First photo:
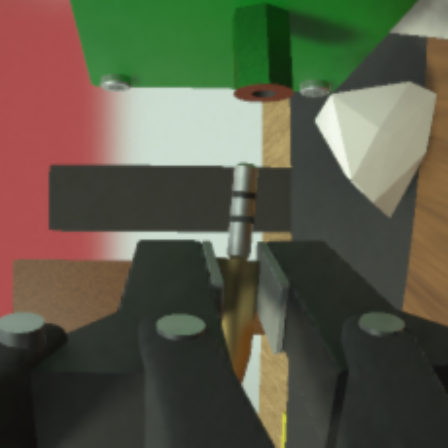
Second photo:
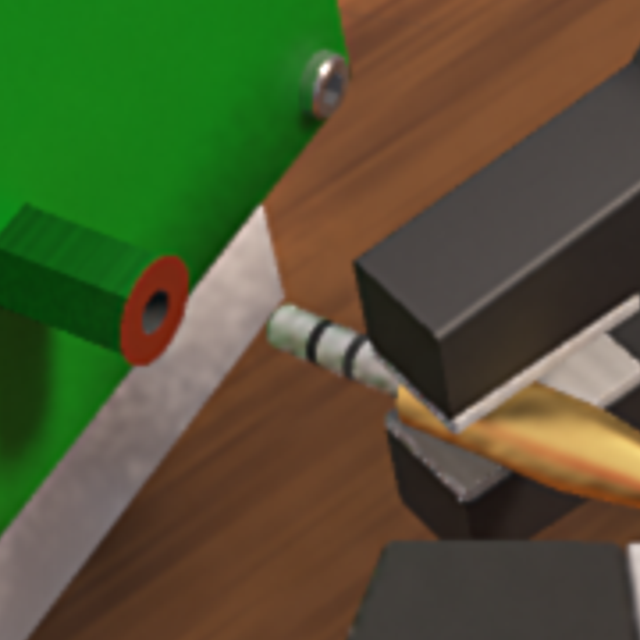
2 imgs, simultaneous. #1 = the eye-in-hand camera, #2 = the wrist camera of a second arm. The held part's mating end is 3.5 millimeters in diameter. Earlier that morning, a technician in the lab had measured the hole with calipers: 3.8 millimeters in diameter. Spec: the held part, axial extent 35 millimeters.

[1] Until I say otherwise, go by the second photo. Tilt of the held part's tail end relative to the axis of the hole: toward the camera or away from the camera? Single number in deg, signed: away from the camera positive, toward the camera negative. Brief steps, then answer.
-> If it were straight, the held part would be seen about 64° from end-on
It's seen about 57° from end-on
Its tail end leans 64 - 57 = 7° toward the camera, so its leading end points away from the camera
Answer: -7
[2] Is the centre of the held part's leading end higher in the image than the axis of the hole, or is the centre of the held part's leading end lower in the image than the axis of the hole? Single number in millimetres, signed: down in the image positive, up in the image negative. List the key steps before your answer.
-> Leading end at [276, 323], hole at [155, 311]
Gap along the axis ≈ 11.4 mm
Pushed straight in, it lands at [154, 277]
Its miss has a component of 31.9 px up in the image
Scale that way ≈ 12.65 px/mm
Offset = 31.9 / 12.65 = 2.5 mm
Answer: -2.5
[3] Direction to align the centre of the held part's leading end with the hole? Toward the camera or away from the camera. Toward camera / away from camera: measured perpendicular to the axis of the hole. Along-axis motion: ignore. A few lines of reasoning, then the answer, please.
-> The second photo: leading end at [276, 323], hole at [155, 311]
The first photo: leading end at [246, 164], hole at [263, 93]
Let g be the gap along the axis, d the offset away from the second photo's camera, and s the offset downward in the second photo
s ≈ -2.5 mm
In the second photo it looks 9.0 mm out along the axis: 0.87 g + 0.49 d = 9.0
In the first photo it looks -2.8 mm across the axis (right is positive): 0.93 d + 0.37 s = -2.8
Solving: g = 11.5 mm, d = -2.0 mm
Answer: away
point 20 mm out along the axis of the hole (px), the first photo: [266, 223]
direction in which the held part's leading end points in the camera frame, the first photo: [0.10, -1.00, 0.01]
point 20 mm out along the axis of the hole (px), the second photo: [370, 395]
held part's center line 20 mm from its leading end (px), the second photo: [489, 411]
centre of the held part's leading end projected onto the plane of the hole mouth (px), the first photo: [245, 90]
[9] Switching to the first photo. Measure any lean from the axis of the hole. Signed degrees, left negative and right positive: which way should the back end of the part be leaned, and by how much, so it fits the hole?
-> +6°
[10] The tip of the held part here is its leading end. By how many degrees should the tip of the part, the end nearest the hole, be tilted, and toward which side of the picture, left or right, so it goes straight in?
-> 6° to the left
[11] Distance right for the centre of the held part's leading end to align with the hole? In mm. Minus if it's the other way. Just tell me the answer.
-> 2.8
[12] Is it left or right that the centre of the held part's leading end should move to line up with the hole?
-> right
